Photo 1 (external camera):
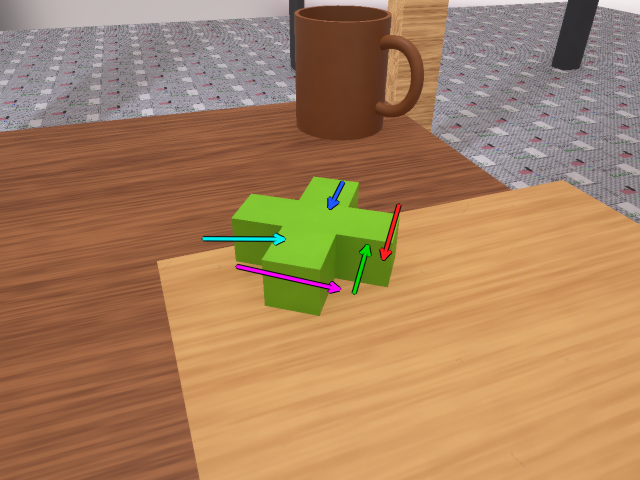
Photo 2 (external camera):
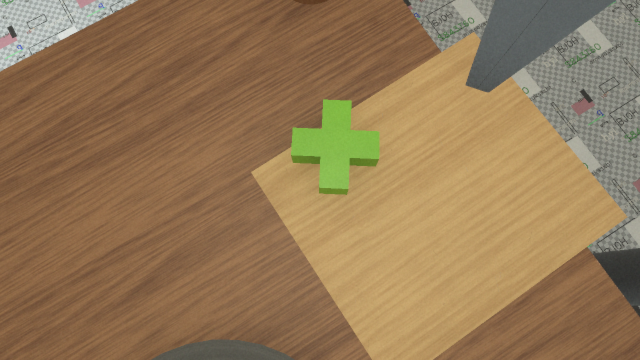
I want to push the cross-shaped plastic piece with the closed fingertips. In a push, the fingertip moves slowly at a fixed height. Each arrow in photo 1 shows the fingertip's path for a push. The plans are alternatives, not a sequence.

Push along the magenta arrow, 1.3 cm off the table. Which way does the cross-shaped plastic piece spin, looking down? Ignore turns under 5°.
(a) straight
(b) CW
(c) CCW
c

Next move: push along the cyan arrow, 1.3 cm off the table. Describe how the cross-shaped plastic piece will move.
It slides along with almost no turn.

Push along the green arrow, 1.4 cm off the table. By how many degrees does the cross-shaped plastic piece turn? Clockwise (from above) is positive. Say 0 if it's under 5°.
-20
